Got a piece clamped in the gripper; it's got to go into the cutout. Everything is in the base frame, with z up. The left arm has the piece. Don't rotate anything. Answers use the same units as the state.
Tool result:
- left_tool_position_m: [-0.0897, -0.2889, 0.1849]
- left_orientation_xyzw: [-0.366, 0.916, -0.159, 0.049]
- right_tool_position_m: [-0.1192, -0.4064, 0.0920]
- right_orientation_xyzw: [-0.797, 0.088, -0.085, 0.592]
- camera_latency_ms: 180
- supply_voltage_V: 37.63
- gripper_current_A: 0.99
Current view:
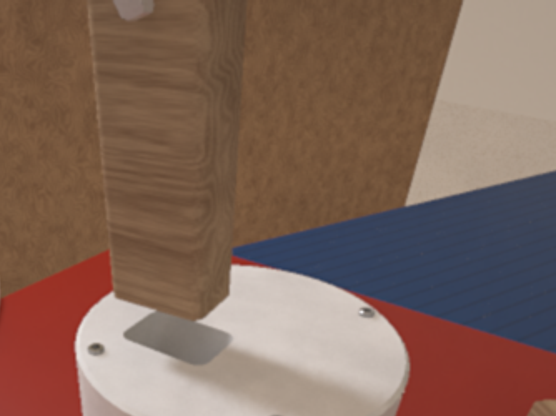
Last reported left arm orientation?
[-0.366, 0.916, -0.159, 0.049]

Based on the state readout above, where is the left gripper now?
[-0.0897, -0.2889, 0.1849]

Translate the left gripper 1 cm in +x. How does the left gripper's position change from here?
[0.0100, 0.0000, 0.0000]
